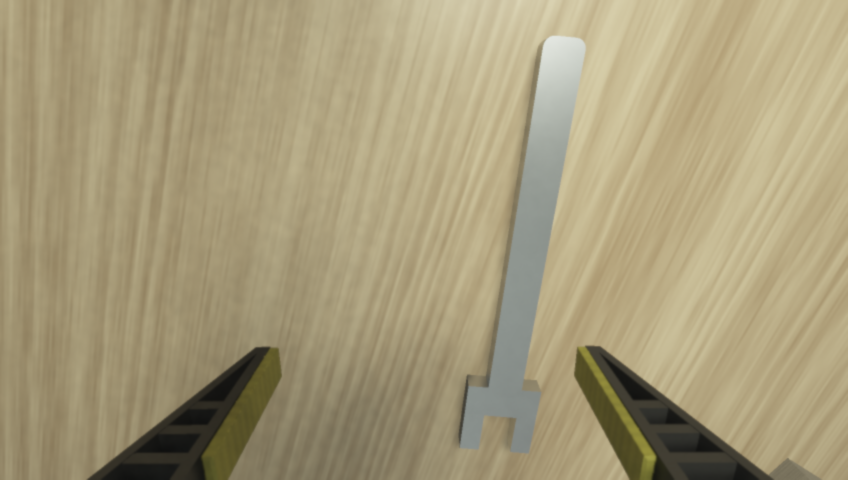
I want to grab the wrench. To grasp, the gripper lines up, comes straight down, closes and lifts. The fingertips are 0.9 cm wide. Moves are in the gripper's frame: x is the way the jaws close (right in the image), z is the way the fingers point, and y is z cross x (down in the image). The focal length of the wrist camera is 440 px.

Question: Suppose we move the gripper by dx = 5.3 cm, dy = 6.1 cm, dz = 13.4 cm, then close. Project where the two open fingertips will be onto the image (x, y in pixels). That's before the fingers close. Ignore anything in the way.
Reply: (454, 323) and (582, 322)

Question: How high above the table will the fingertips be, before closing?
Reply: 0.8 cm

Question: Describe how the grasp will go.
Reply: It's held firmly, and lifts cleanly.
